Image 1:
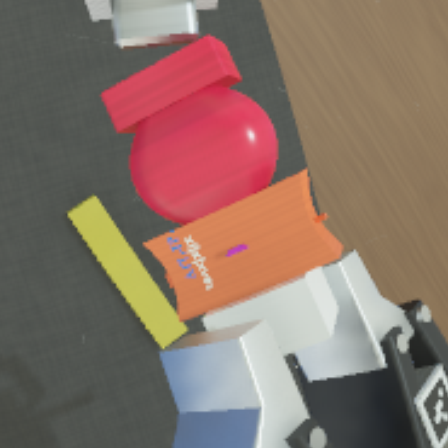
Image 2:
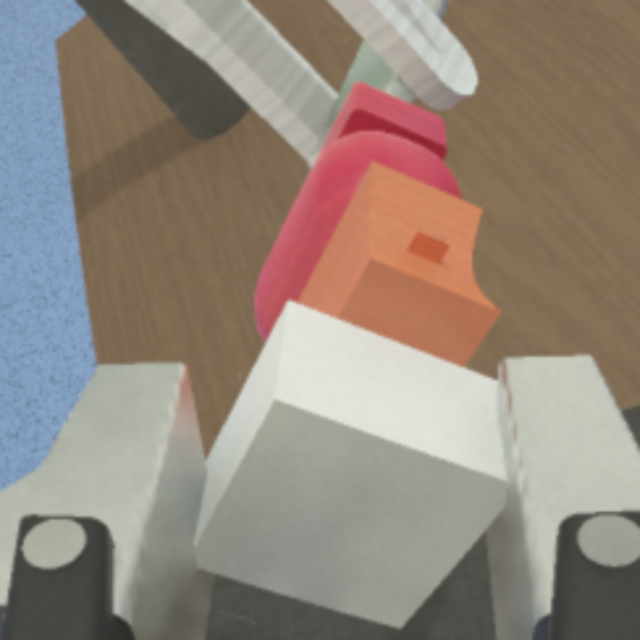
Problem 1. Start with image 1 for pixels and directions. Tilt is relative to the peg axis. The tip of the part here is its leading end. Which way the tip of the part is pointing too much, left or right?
It points too much to the left.
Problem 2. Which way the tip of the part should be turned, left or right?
It should be turned to the right.
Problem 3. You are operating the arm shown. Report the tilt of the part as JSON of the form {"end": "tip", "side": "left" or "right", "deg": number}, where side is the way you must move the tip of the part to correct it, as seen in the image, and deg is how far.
{"end": "tip", "side": "right", "deg": 18}
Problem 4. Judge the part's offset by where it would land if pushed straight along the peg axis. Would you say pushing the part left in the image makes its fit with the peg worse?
No
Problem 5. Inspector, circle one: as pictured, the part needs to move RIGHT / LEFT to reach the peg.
Left
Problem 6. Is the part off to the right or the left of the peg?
It's off to the right.
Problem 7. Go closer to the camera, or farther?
Closer.
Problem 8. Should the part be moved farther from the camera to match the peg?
No
